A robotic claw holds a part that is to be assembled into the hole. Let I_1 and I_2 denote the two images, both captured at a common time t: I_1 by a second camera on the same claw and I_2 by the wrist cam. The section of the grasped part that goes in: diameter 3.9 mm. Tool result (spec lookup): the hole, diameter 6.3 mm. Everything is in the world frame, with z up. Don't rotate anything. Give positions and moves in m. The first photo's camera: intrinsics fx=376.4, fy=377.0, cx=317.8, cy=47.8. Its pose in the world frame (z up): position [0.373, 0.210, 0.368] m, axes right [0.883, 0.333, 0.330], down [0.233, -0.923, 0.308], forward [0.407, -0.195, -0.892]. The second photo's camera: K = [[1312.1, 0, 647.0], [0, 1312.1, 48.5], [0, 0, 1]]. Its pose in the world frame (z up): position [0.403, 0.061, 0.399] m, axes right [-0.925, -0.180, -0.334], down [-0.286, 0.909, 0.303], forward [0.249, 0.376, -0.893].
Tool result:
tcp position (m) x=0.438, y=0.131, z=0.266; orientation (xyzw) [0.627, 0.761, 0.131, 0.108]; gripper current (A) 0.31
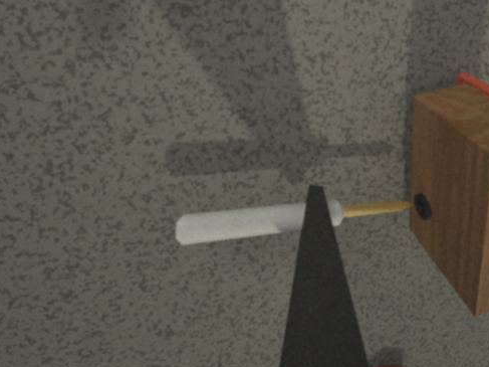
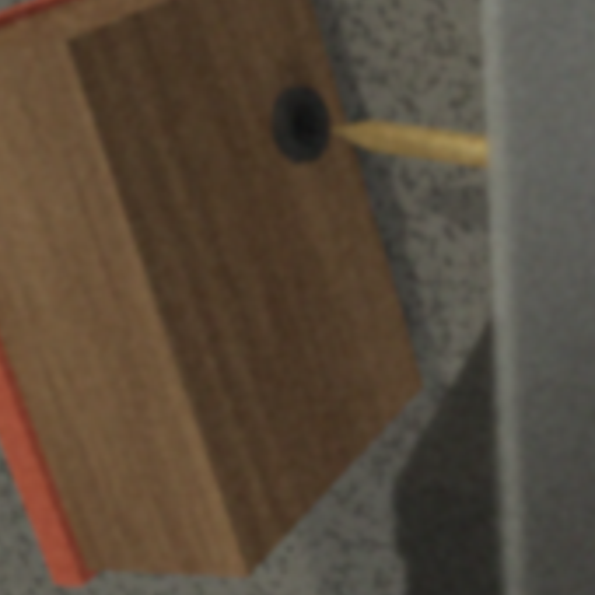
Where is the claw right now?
x=0.438, y=0.131, z=0.266
